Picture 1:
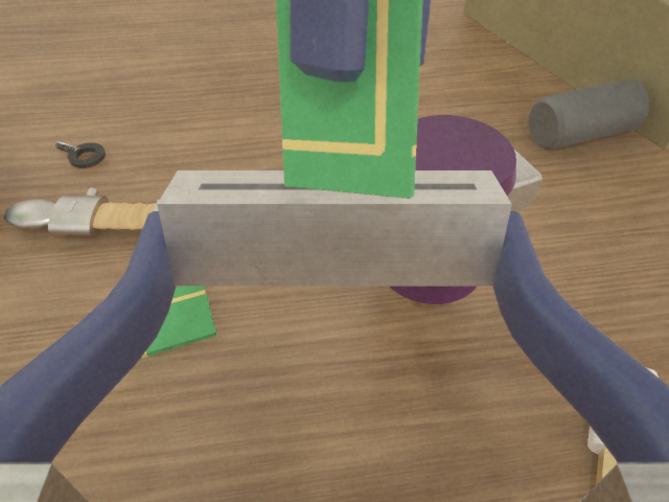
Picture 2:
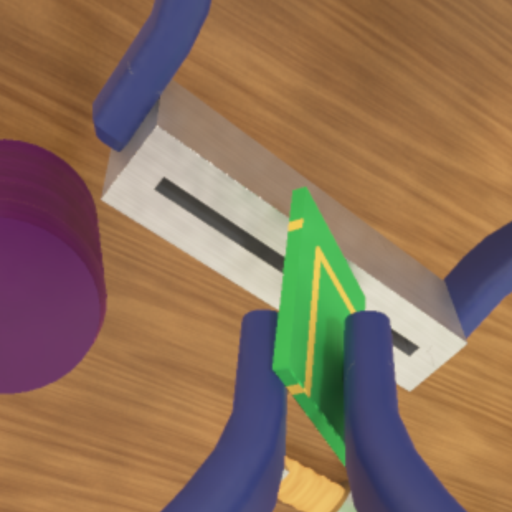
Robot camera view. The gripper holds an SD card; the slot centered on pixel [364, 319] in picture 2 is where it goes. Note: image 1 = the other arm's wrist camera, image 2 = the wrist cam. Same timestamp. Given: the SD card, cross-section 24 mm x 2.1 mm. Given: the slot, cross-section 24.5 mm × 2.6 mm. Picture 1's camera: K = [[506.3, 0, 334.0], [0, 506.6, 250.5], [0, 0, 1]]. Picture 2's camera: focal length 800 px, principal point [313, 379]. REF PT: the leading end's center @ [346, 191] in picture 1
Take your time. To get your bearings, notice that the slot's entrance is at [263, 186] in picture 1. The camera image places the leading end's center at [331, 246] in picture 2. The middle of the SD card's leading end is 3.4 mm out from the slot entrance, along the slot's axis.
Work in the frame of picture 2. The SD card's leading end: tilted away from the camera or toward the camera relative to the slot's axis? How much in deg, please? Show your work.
Leading end at [331, 246]
30 mm back along its center line: [321, 410]
If it were straight, that would be at [358, 380]
The difference has a component of 26.6 px away from the camera
At about 5.73 px/mm, that's 26.6 / 5.73 = 4.6 mm
Its back end leans asin(4.6 / 30) = 9° that way, so its leading end points toward the camera
=> Toward, 9°

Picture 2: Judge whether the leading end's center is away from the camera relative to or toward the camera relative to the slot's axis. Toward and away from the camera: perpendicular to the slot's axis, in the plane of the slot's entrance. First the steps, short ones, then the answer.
Picture 2: leading end at [331, 246], slot at [364, 319]
Picture 1: leading end at [346, 191], slot at [263, 186]
Let g be the gap along the axis, d the offset away from picture 2's camera, and s the offset to the right in picture 2
s ≈ -2.7 mm
In picture 2 it looks -11.8 mm out along the axis: 0.63 g + 0.78 d + 0.01 s = -11.8
In picture 1 it looks -1.8 mm out along the axis: 0.9 g + 0.32 d - 0.31 s = -1.8
Solving: g = 3.4 mm, d = -17.9 mm
=> Toward

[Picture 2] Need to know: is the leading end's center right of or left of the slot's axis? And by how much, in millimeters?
Left, 2.7 mm

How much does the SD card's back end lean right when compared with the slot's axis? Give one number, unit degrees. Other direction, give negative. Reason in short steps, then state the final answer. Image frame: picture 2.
Leading end at [331, 246]
30 mm back along its center line: [321, 410]
If it were straight, that would be at [358, 380]
The difference has a component of 44.3 px left
At about 7.95 px/mm, that's 44.3 / 7.95 = 5.6 mm
Its back end leans asin(5.6 / 30) = 11° that way, so its leading end points right
=> -11

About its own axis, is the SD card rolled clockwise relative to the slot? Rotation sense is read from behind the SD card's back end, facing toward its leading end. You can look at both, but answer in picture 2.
Yes

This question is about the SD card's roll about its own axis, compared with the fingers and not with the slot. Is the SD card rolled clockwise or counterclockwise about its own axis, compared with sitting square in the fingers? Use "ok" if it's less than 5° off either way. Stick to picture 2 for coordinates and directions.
Counterclockwise
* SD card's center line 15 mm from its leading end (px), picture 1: [346, 102]
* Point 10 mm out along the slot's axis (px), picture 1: [258, 137]
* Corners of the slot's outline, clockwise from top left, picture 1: [201, 183], [326, 183], [326, 189], [198, 189]
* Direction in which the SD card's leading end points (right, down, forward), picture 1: [0.01, 0.94, 0.34]
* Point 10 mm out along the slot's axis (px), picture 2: [373, 357]
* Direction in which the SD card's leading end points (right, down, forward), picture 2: [0.06, -0.80, 0.60]
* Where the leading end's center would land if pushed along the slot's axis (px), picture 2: [329, 234]
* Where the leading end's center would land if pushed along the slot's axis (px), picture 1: [346, 208]
